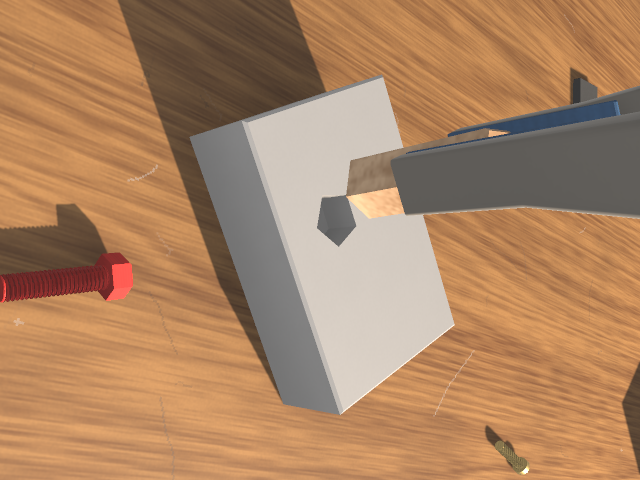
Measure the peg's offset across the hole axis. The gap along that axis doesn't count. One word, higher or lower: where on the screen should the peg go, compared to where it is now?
lower

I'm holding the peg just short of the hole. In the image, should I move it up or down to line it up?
down

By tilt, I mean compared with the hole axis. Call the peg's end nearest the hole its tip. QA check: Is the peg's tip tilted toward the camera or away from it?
The tip is tilted 2.4° toward the camera.

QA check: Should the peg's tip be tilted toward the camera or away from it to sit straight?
The tip should be tilted 2.4° away from the camera.

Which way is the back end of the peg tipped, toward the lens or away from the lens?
Away from the lens

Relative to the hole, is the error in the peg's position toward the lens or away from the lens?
Toward the lens

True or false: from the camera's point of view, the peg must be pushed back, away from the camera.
True

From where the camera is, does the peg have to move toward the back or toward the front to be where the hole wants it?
back
